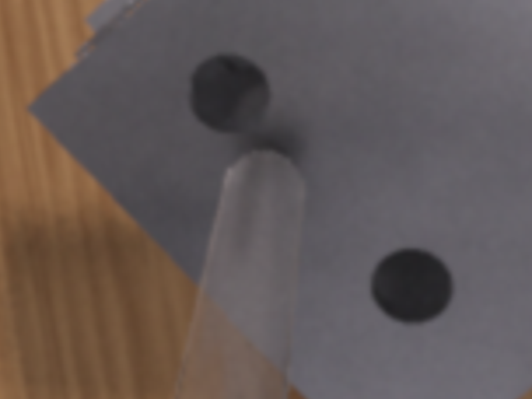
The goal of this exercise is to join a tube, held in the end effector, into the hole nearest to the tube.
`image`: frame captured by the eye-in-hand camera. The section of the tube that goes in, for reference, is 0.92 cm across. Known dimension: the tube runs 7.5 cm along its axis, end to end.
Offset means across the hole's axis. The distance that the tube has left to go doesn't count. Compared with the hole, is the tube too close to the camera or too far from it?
Too far
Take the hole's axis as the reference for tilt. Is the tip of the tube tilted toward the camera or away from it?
toward
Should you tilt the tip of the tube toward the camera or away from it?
away
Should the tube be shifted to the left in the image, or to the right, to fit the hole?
It should be shifted to the left.
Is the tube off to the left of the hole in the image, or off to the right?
It's off to the right.
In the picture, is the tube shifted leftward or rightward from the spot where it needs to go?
It's shifted rightward.
